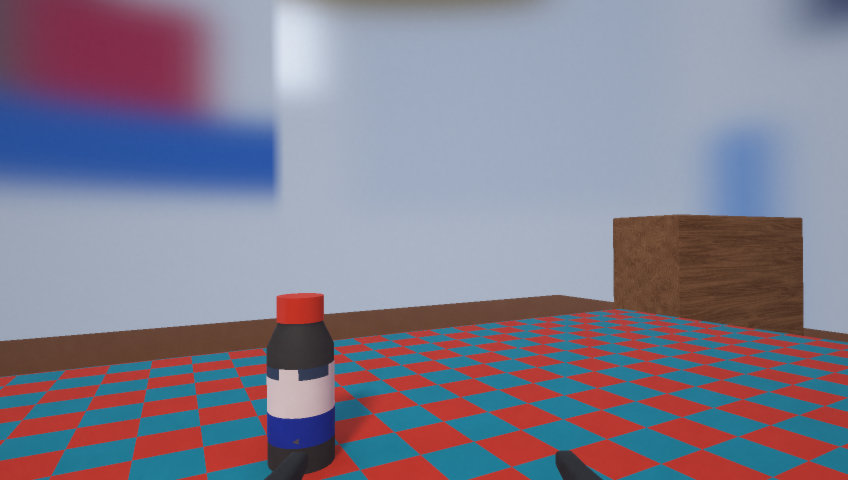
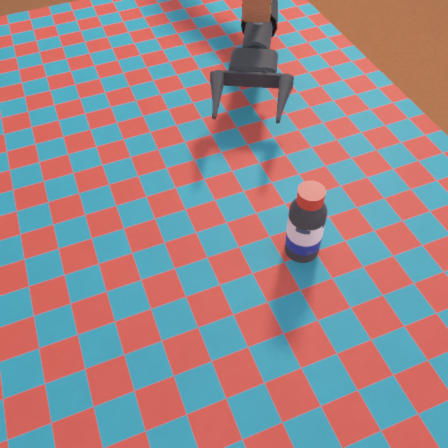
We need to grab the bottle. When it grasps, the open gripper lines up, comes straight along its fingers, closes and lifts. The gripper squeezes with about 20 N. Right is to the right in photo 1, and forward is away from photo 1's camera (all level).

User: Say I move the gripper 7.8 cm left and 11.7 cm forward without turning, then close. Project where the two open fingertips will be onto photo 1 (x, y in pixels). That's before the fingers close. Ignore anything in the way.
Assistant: (219, 363) and (354, 362)

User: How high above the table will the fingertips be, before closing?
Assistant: 6.6 cm

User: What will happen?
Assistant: The fingers miss it, and close on air.
